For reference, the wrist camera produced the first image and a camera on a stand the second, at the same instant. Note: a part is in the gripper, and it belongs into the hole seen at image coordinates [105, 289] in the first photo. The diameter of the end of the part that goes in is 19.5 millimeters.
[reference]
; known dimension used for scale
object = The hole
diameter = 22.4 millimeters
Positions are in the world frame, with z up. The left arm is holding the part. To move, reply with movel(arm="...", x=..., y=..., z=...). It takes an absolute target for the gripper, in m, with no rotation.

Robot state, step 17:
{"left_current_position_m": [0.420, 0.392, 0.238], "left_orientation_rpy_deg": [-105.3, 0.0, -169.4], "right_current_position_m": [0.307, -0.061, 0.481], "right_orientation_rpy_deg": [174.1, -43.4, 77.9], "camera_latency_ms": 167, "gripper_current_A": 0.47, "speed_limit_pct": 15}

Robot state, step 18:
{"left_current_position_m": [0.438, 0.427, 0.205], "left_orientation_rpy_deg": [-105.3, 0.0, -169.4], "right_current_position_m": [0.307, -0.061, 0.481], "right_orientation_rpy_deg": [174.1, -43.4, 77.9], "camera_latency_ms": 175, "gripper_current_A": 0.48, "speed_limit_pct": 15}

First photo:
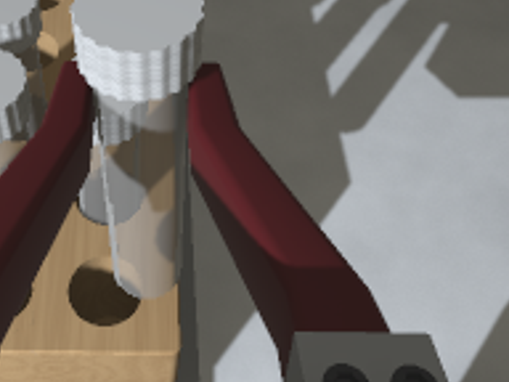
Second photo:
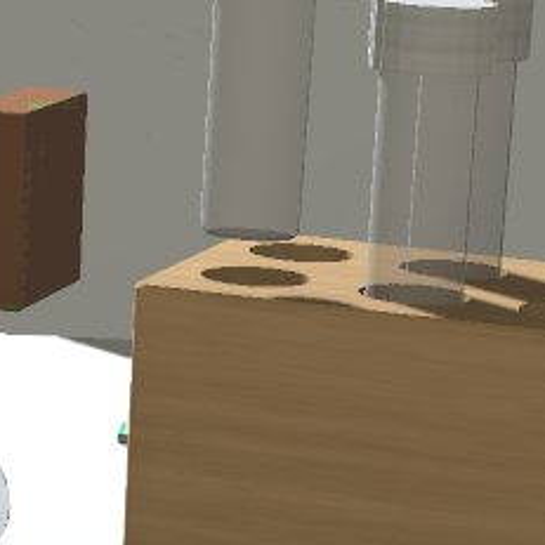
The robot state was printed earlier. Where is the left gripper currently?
[0.438, 0.427, 0.205]
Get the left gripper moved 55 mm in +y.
movel(arm="left", x=0.438, y=0.482, z=0.205)
